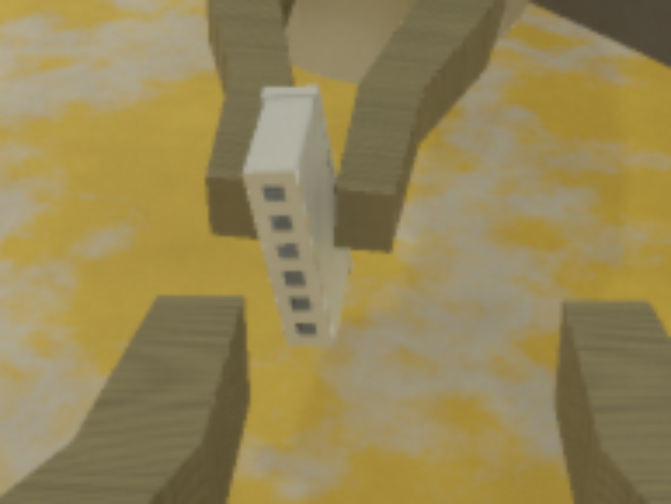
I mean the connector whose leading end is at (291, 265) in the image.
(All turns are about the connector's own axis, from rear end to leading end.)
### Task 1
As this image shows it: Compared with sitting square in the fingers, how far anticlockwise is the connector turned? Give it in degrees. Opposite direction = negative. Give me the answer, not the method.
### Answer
+9
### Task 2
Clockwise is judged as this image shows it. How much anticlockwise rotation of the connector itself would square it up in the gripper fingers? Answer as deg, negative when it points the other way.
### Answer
-9
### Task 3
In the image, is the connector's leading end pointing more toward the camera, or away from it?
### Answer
toward
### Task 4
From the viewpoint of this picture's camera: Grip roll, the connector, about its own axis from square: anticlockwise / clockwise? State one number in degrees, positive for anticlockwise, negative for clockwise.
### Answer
+9
